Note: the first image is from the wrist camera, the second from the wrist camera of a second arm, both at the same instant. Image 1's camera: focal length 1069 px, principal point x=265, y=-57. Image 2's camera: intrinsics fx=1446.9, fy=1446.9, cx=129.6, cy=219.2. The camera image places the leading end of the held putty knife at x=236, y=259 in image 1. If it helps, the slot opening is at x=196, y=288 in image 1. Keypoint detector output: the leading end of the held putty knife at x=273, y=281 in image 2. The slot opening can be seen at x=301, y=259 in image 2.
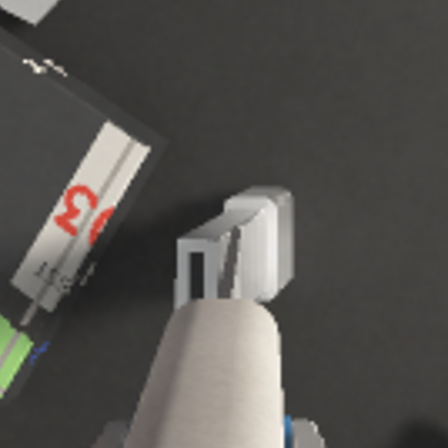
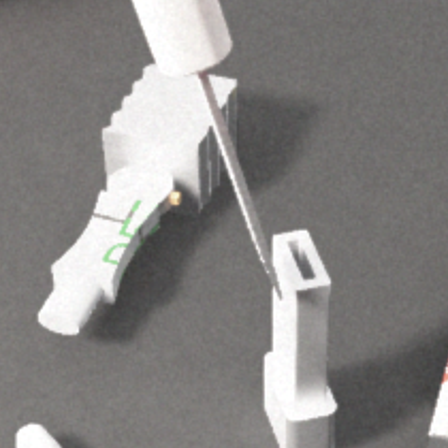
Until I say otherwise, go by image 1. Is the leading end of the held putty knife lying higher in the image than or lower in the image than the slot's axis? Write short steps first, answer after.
Leading end at x=236, y=259, slot at x=196, y=288
Gap along the axis ≈ 1.0 mm
Pushed straight in, it lands at x=238, y=258
Its miss has a component of 32.8 px up in the image
Scale that way ≈ 6.02 px/mm
Offset = 32.8 / 6.02 = 5.4 mm
Answer: higher
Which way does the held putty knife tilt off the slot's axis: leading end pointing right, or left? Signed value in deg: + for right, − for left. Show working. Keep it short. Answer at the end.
Leading end at x=236, y=259
50 mm back along its center line: x=225, y=339
If it were straight, that would be at x=129, y=338
The difference has a component of 92.3 px right
At about 7.85 px/mm, that's 92.3 / 7.85 = 11.8 mm
Its back end leans asin(11.8 / 50) = 14° that way, so its leading end points left
Answer: -14
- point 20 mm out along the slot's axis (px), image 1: x=157, y=317
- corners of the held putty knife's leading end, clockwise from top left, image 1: x=234, y=226, x=239, y=226, x=239, y=292, x=234, y=292
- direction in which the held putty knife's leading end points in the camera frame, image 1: [0.00, 0.10, 0.99]
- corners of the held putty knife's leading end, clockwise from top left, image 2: x=263, y=263, x=267, y=261, x=283, y=299, x=279, y=301
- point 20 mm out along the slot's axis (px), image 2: x=302, y=183
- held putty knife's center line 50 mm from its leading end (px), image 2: x=207, y=93
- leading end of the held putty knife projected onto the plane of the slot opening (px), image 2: x=273, y=284
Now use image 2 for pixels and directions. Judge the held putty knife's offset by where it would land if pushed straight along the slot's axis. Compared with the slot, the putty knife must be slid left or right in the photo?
Right
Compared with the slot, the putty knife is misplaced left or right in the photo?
Left
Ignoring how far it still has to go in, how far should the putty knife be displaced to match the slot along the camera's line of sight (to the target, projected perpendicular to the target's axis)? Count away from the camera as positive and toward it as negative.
+7.3 mm
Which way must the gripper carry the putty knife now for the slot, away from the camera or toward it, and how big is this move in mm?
Away from the camera, 7.3 mm.
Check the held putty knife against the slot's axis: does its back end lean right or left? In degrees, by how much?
left, 13°
